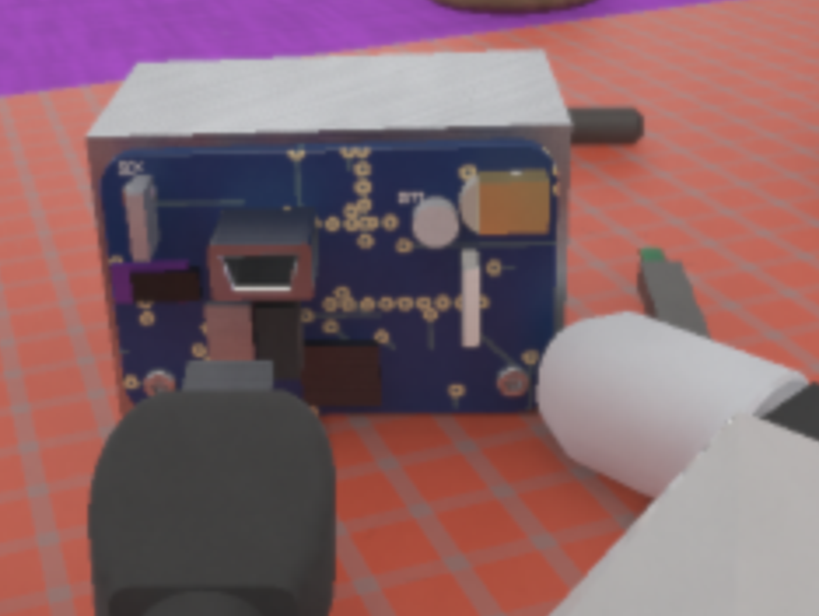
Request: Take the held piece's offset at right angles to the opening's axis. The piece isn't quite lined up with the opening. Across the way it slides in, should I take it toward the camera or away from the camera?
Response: away

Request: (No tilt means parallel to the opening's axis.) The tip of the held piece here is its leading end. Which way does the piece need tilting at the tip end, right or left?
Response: Right
